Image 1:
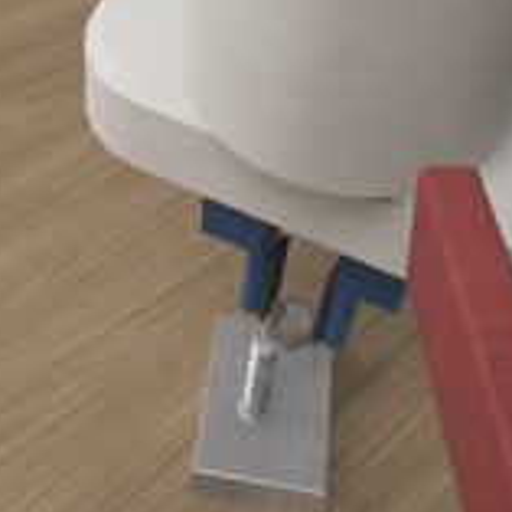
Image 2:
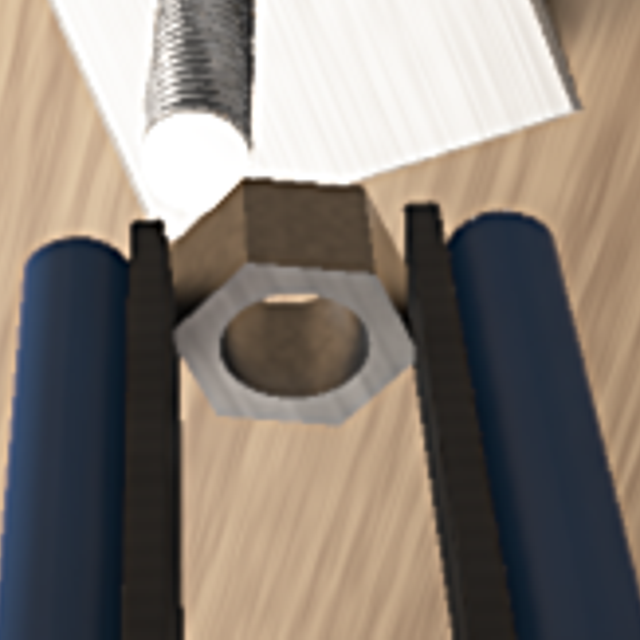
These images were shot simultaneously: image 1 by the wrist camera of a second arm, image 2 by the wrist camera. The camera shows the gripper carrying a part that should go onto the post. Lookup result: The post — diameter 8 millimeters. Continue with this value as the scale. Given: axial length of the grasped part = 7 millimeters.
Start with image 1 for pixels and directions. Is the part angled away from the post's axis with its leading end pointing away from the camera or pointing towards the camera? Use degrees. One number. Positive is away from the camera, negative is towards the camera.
13
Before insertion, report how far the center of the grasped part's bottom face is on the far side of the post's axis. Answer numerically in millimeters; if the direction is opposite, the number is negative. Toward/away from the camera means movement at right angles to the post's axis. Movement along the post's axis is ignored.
-2
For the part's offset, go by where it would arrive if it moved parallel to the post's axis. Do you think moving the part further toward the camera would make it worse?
Yes
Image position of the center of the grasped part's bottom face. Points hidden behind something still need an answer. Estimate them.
[290, 329]
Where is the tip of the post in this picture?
[267, 341]
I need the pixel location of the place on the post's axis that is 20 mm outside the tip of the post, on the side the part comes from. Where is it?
[278, 290]
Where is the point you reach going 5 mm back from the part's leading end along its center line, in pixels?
[292, 320]
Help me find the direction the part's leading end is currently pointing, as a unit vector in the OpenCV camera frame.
[-0.05, 0.63, 0.77]
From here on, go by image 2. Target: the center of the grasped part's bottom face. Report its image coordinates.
[287, 252]
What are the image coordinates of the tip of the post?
[195, 162]
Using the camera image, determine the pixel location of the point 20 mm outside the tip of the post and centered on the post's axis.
[181, 371]
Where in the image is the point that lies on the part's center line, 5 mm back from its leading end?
[292, 321]
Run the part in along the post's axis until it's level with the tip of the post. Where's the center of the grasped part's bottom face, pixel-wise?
[286, 169]
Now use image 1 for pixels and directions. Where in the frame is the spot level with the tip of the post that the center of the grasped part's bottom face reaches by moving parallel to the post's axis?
[285, 351]
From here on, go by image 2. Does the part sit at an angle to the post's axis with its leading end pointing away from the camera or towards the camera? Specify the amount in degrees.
13° towards
